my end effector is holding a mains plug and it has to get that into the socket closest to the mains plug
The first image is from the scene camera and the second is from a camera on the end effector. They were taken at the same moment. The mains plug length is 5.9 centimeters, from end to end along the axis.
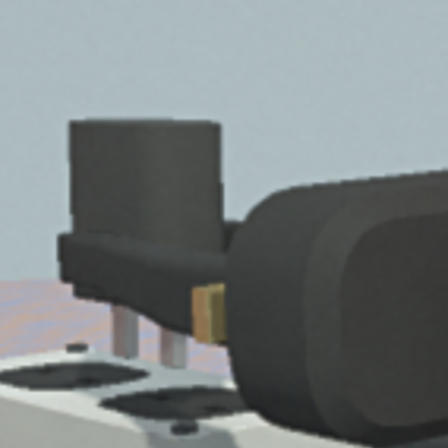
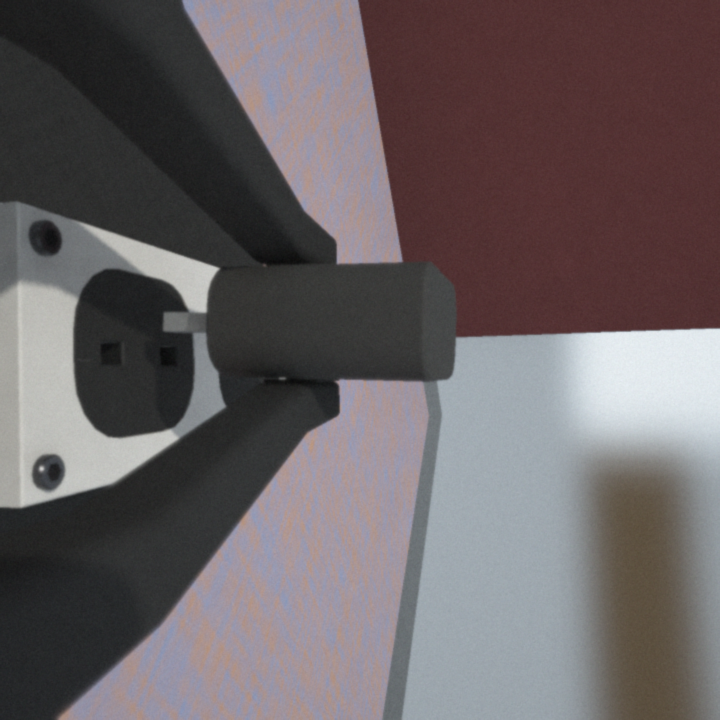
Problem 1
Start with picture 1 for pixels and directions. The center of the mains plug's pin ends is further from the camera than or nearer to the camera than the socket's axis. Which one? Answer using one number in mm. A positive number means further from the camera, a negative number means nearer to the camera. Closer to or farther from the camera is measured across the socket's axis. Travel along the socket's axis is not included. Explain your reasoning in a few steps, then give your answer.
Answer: Picture 1: leading end at [149, 362], socket at [187, 402]
Picture 2: leading end at [195, 326], socket at [143, 354]
Let g be the gap along the axis, d the offset away from picture 1's camera, and s the offset to the right in picture 1
s ≈ -8.7 mm
In picture 1 it looks 10.5 mm out along the axis: 0.98 g + 0.18 d = 10.5
In picture 2 it looks -6.3 mm across the axis (down is positive): 0.56 d + 0.83 s = -6.3
Solving: g = 10.4 mm, d = 1.6 mm
=> 1.6
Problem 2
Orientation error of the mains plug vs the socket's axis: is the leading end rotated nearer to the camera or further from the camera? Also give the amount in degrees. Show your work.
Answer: If it were straight, the mains plug would be seen about 81° from end-on
It's seen about 82° from end-on
Its tail end leans 82 - 81 = 1° further from the camera, so its leading end points nearer to the camera
=> 1 degree nearer
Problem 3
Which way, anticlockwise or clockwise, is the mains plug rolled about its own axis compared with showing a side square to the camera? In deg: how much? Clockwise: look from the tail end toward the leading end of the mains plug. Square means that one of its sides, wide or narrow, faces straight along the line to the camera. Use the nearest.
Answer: 32 degrees anticlockwise
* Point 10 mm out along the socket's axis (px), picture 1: [185, 362]
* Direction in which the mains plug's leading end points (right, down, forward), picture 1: [0.01, 0.99, 0.15]
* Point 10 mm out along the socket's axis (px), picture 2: [181, 353]
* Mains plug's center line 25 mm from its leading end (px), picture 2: [294, 326]
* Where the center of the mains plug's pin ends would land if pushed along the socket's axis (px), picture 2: [157, 327]
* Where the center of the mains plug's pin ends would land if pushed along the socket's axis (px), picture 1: [151, 403]
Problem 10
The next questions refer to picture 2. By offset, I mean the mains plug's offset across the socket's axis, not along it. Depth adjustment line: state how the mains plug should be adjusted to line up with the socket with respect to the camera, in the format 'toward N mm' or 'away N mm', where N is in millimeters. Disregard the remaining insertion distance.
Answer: toward 6.3 mm
